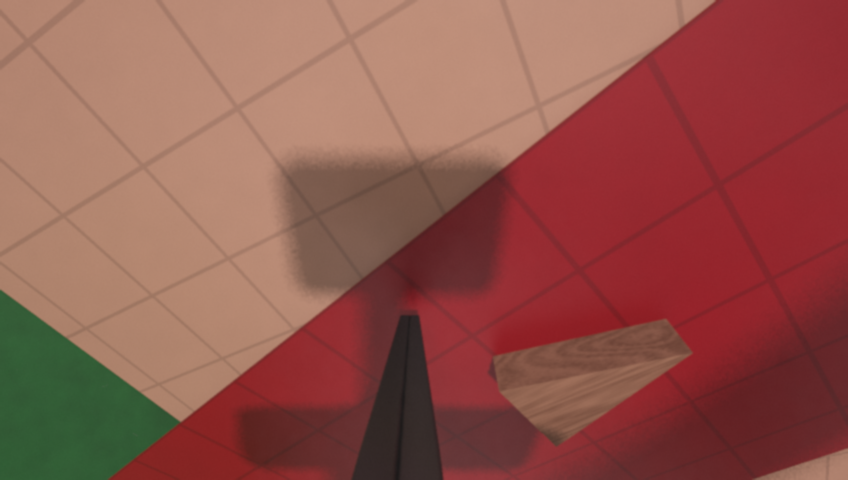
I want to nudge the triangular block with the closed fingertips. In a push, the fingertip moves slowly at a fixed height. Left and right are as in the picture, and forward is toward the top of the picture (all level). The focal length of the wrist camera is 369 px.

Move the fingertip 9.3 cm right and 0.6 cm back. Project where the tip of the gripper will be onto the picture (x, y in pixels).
(679, 342)

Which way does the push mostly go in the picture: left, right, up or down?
right

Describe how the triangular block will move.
It slides, and turns clockwise by about 15° (seen from above).

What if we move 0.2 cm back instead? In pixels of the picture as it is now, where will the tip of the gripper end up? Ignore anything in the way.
(410, 330)
